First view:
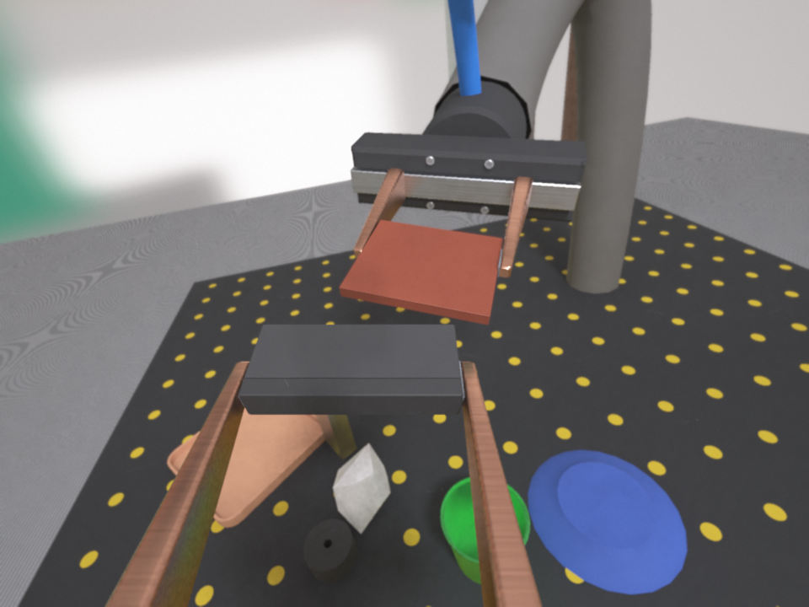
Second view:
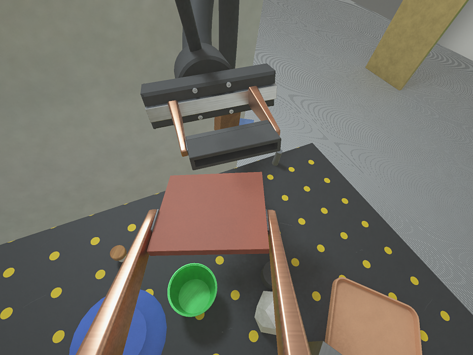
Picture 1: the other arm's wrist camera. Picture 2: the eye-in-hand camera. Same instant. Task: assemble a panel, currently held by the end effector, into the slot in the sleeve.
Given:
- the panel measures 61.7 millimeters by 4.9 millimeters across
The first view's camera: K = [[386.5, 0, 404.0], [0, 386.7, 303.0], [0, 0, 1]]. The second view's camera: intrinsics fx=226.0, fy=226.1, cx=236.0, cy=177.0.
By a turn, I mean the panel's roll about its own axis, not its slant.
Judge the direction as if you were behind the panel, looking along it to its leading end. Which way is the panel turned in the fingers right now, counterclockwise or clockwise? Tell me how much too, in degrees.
3° counterclockwise
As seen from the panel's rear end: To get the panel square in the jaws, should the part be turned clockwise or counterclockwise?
clockwise
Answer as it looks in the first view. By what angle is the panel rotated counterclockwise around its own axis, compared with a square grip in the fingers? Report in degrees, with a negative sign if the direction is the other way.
-3
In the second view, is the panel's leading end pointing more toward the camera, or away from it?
away
